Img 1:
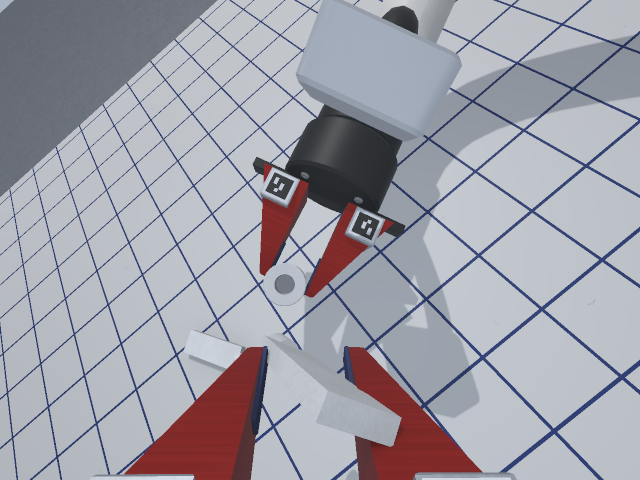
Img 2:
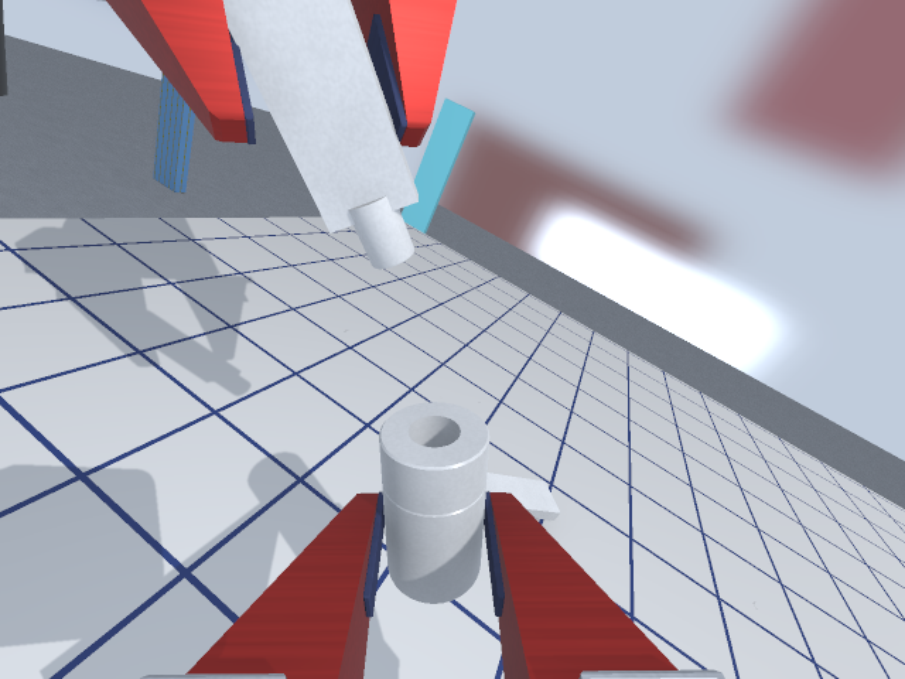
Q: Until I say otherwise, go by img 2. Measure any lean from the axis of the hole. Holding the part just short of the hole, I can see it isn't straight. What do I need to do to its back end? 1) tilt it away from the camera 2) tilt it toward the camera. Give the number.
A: 1
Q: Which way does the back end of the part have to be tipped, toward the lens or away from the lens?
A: Away from the lens
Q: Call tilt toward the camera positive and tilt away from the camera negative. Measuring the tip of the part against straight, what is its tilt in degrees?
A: -9°
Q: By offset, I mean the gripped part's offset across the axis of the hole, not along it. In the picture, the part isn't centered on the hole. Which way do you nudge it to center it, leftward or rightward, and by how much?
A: Rightward, 7.7 mm
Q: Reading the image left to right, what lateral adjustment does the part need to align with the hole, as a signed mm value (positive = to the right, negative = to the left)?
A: +7.7 mm
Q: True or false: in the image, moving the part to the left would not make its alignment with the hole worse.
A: False
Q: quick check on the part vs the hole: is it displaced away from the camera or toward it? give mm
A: away from the camera, 21.2 mm
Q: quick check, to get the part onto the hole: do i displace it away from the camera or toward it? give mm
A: toward the camera, 21.2 mm
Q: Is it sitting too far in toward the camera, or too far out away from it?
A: Too far out away from it
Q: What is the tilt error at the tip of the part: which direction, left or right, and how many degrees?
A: Right, 19°
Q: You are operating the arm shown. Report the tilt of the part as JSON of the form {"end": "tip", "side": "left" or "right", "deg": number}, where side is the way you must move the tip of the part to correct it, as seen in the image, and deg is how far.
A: {"end": "tip", "side": "left", "deg": 19}
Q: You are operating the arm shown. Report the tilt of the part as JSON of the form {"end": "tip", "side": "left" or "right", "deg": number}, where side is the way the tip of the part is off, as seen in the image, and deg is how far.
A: {"end": "tip", "side": "right", "deg": 19}
